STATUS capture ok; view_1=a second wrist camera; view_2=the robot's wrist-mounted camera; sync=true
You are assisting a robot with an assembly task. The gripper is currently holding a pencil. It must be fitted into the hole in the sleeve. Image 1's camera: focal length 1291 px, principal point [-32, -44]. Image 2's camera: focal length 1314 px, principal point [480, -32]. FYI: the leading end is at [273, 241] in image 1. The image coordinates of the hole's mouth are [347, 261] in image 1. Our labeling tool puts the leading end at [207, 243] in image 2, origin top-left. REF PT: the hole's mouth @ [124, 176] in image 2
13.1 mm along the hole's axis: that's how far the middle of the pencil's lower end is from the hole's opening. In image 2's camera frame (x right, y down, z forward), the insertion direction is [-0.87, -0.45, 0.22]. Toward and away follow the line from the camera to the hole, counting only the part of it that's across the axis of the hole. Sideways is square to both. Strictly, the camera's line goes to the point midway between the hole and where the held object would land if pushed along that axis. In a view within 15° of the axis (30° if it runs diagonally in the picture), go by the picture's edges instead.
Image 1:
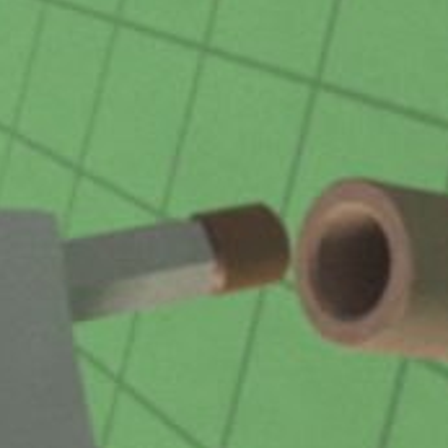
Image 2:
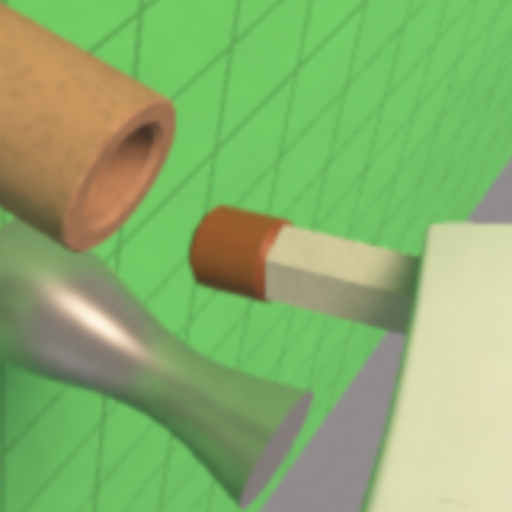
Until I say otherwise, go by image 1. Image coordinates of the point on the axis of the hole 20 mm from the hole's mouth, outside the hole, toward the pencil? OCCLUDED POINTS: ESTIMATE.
[218, 241]

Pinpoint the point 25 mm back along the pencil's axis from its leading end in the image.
[79, 278]

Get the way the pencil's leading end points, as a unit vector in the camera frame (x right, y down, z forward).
[0.94, -0.10, 0.31]

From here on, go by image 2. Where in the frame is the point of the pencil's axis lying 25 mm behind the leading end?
[400, 291]

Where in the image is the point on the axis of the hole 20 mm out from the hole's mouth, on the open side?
[263, 259]

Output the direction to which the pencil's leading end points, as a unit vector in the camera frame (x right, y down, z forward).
[-0.93, -0.14, 0.35]

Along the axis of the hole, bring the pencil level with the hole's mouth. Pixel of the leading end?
[117, 189]

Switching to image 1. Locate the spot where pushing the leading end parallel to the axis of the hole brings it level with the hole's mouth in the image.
[357, 254]

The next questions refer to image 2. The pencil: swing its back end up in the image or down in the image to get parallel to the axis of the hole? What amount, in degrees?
down, 14°

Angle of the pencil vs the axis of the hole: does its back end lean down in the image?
no

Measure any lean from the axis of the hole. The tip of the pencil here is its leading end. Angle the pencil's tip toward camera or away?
toward

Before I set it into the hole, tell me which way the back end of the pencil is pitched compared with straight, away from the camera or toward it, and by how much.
Toward the camera by 13°
